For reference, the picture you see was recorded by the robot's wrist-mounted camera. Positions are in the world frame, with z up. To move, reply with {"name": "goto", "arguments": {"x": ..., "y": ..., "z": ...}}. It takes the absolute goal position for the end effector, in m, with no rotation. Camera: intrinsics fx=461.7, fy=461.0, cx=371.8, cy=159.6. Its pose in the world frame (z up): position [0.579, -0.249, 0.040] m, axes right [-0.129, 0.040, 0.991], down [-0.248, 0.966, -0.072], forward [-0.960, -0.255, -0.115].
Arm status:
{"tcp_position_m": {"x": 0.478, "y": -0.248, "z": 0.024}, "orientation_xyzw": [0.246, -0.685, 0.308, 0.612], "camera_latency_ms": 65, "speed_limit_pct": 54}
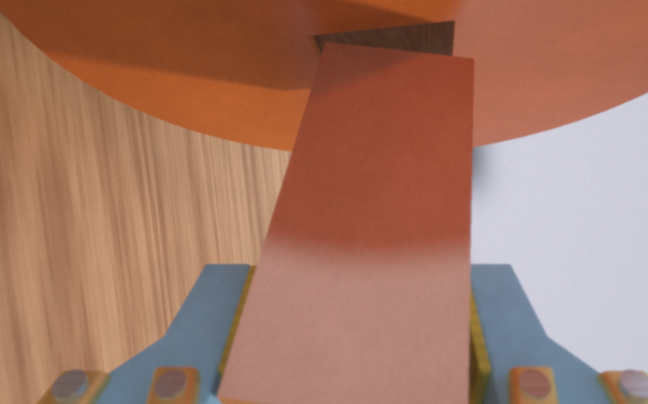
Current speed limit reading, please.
54%
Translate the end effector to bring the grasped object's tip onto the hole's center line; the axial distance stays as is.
{"name": "goto", "arguments": {"x": 0.478, "y": -0.248, "z": 0.022}}
